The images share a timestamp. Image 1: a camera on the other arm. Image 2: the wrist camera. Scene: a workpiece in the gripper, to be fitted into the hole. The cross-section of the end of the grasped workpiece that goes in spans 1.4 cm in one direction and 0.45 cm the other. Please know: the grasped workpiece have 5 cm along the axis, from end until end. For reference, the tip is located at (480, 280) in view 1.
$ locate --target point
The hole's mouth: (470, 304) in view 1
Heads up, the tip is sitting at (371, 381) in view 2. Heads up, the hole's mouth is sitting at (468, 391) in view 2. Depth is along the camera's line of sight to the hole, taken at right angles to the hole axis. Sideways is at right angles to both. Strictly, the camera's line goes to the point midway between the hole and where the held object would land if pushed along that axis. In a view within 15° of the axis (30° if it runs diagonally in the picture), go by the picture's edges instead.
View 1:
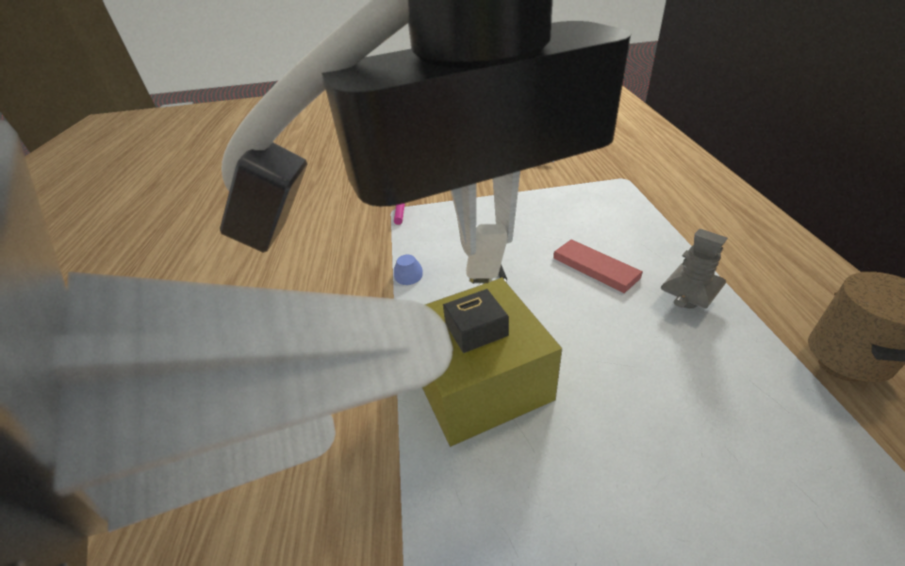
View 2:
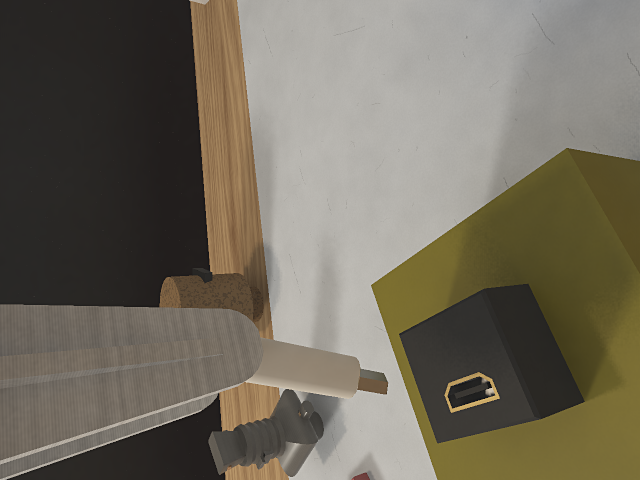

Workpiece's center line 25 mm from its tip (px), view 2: (274, 363)
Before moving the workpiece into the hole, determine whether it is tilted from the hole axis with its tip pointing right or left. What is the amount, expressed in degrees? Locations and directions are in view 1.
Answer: Left, 8°
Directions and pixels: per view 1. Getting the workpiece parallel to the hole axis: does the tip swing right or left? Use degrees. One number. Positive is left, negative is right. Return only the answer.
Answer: -8
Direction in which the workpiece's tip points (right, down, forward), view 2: [0.87, 0.27, 0.40]
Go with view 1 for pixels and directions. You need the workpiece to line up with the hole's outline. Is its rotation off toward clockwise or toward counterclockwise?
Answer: It's off toward clockwise.
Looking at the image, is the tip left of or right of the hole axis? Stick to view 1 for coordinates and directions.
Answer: Right
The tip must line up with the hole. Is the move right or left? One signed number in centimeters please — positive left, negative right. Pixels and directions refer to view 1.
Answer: 0.7
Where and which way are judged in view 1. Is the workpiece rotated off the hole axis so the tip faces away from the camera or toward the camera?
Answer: Away
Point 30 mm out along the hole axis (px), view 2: (378, 418)
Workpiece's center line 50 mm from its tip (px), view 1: (491, 229)
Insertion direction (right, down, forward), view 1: [0.08, 0.76, 0.64]
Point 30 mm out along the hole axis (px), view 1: (467, 269)
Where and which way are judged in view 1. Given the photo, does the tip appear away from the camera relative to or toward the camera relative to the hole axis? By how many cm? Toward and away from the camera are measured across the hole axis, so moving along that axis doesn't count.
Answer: Toward, 0.6 cm
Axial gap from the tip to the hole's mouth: 2.5 cm
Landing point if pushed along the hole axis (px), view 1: (481, 309)
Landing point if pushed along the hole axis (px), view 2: (444, 364)
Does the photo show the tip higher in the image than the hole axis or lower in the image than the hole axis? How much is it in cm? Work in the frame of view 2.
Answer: Higher, 0.8 cm
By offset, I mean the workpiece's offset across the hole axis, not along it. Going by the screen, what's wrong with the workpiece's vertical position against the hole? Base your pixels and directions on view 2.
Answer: It's high
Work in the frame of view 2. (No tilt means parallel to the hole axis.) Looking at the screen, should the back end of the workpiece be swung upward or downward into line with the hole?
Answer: downward
